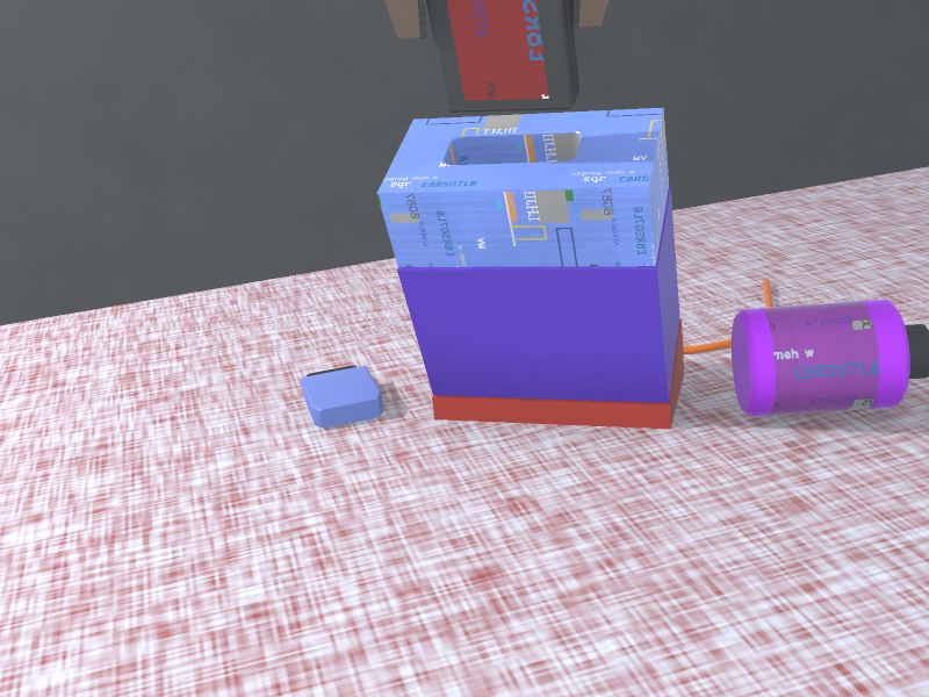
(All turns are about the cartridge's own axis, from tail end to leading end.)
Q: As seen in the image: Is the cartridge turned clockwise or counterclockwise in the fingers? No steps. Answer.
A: clockwise
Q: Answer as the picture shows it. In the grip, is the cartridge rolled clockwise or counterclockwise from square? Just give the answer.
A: clockwise
